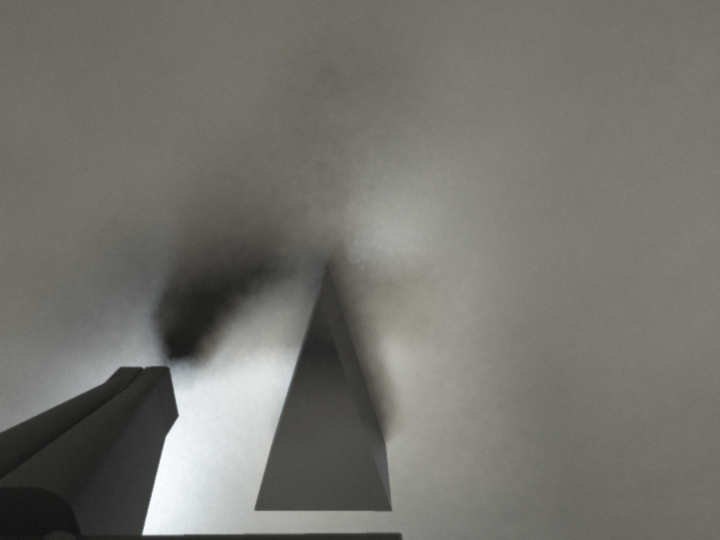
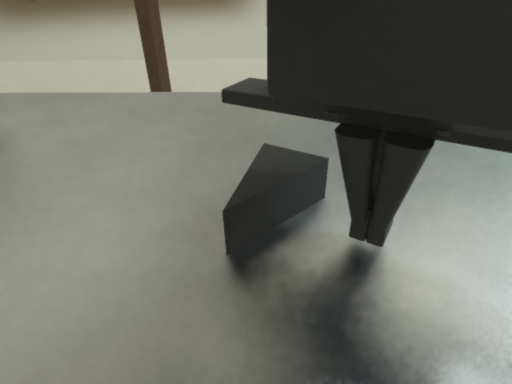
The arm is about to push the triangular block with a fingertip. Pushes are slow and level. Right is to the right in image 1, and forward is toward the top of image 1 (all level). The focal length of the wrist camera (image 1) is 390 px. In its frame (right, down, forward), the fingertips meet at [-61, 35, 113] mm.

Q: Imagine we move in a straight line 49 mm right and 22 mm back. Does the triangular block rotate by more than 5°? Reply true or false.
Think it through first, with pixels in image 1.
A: The push goes from [150, 391] to [321, 448].
In image 1, it goes mostly right.
The center of mass is at [325, 417]. Projected to the push's height, it's at [326, 409].
The push's line passes below the center of mass.
Pushing right, below the center of mass, turns it counterclockwise.
Answer: true
